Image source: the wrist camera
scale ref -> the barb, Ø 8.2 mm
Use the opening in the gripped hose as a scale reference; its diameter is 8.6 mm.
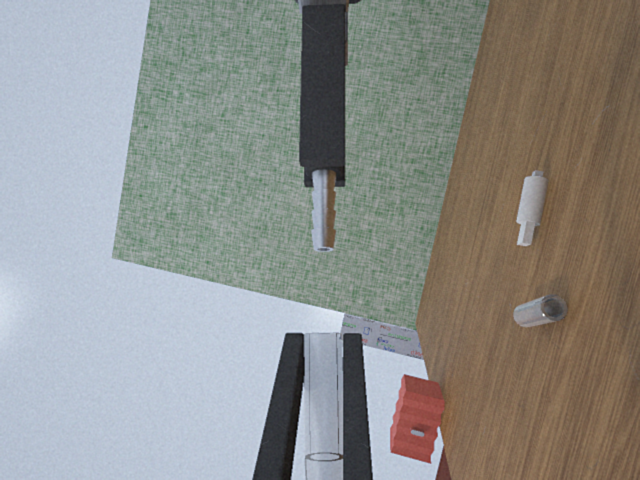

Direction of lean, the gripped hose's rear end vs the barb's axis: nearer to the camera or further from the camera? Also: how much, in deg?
1 degree further

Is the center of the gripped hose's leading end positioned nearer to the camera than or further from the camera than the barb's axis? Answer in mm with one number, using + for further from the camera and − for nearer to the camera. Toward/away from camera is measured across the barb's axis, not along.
-1.4
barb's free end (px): [323, 249]
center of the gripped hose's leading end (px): [323, 333]
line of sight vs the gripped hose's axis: 88 degrees
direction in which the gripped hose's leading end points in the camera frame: [-0.01, -0.98, 0.22]
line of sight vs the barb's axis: 77 degrees
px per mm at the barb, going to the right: 3.1

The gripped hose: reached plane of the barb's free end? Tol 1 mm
no
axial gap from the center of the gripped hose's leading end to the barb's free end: 26.9 mm
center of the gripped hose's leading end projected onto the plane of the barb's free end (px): [323, 248]
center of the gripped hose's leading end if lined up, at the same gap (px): [323, 333]
